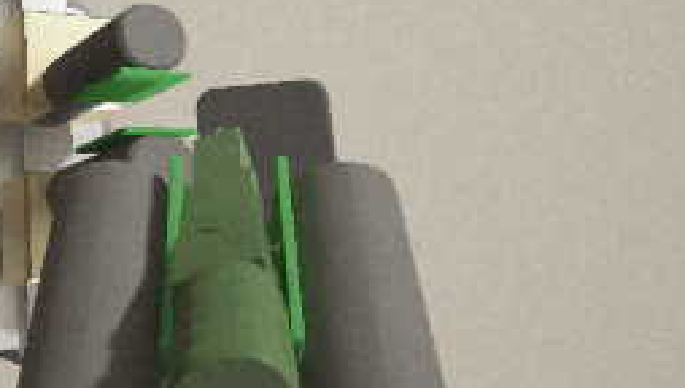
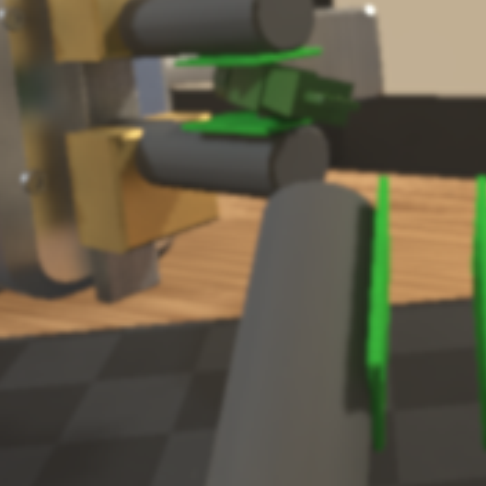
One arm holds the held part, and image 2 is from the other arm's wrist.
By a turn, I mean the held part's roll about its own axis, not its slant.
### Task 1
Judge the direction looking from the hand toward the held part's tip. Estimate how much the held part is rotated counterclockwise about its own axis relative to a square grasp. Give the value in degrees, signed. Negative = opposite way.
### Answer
18.6

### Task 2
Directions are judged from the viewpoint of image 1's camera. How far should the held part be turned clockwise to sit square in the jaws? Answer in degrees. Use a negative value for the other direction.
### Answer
18.6

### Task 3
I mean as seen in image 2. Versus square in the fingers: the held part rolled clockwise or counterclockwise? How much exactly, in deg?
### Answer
Clockwise, 18.6 deg

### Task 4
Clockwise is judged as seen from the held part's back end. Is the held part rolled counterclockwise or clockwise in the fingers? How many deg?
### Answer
Counterclockwise, 18.6 deg
